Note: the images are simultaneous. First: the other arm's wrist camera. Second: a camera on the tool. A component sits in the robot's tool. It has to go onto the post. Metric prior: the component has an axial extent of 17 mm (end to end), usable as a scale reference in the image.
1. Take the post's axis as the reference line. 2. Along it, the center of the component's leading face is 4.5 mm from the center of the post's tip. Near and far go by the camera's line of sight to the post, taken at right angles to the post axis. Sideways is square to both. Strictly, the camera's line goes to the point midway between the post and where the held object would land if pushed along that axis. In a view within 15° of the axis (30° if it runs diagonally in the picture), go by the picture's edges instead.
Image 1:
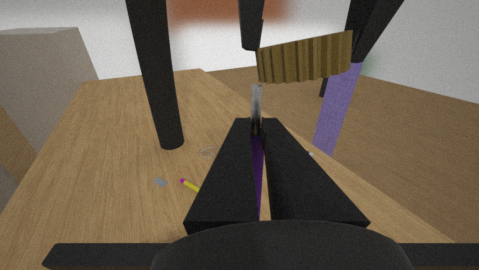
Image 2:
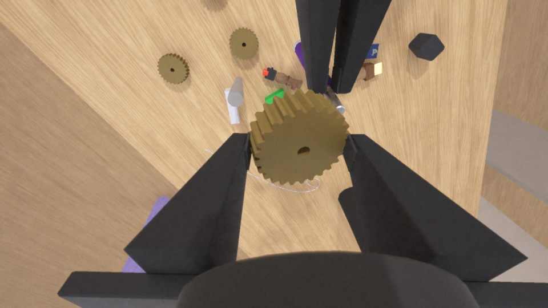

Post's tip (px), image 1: (257, 84)
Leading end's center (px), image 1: (300, 73)
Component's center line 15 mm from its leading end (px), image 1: (299, 44)
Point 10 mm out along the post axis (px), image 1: (257, 64)
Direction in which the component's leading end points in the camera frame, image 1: [0.18, 0.89, 0.41]
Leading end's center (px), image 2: (292, 131)
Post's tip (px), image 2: (339, 111)
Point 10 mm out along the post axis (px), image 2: (346, 121)
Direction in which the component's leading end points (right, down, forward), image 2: [-0.26, -0.65, 0.71]
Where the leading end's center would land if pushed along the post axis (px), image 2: (291, 126)
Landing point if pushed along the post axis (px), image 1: (299, 81)
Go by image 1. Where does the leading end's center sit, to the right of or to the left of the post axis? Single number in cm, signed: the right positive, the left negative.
2.33
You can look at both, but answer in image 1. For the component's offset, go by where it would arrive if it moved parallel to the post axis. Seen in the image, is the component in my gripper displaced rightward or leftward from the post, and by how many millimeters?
Rightward, 23.3 mm
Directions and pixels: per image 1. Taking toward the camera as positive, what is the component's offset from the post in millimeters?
-14.6 mm
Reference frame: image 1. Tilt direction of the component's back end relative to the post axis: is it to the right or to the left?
Left
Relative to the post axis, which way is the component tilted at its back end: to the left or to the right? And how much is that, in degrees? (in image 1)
Left, 10°
